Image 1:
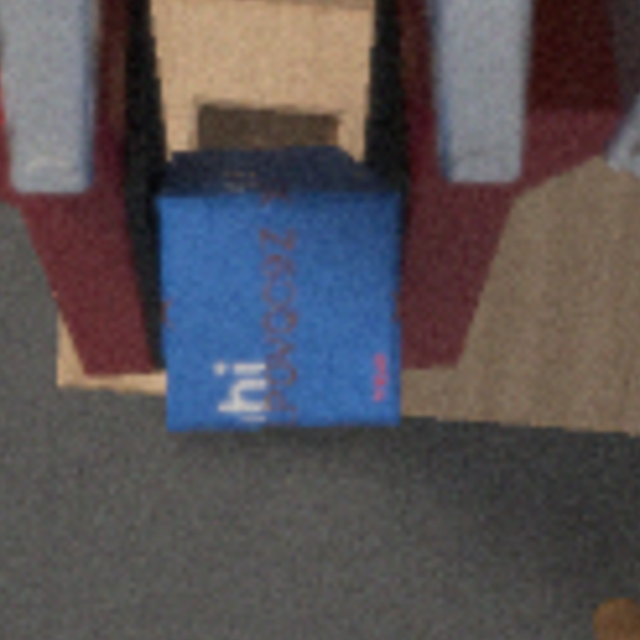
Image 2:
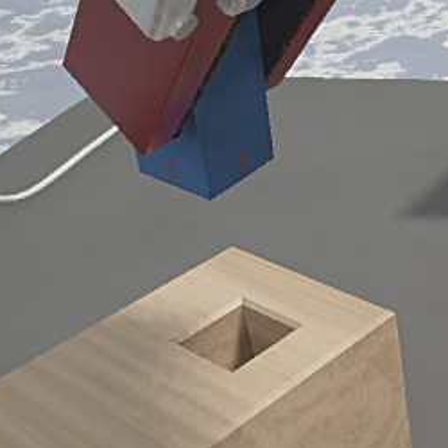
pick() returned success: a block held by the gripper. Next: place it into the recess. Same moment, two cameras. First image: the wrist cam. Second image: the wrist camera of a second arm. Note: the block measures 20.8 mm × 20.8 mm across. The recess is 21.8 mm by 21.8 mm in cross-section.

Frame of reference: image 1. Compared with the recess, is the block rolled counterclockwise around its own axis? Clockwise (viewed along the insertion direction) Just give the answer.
Yes
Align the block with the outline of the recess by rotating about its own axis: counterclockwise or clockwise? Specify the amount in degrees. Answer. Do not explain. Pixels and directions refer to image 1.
Clockwise, 6.5 degrees
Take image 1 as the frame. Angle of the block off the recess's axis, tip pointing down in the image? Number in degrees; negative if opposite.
+7.3
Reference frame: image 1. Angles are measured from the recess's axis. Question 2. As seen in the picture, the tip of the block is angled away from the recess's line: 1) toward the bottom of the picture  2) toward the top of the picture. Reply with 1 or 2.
1
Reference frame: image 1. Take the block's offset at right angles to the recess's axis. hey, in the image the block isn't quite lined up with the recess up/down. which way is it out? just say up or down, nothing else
up
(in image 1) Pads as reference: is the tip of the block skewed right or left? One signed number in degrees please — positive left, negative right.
+2.1
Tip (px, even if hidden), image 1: (258, 229)
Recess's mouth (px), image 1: (263, 180)
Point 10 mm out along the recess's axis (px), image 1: (264, 195)
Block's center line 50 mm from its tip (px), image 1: (275, 289)
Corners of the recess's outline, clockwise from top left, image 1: (199, 105), (340, 117), (326, 254), (188, 242)
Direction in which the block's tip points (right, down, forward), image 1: [-0.05, -0.13, 0.99]
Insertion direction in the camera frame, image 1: [-0.02, -0.26, 0.97]
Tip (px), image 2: (208, 168)
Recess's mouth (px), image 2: (236, 332)
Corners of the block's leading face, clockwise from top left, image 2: (146, 175), (206, 139), (268, 162), (210, 200)
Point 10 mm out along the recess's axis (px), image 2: (228, 299)
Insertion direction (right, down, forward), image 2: [0.09, 0.80, 0.60]
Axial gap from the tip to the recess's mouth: 45.5 mm
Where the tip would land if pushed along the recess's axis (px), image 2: (248, 334)
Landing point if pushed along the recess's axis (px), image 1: (258, 157)
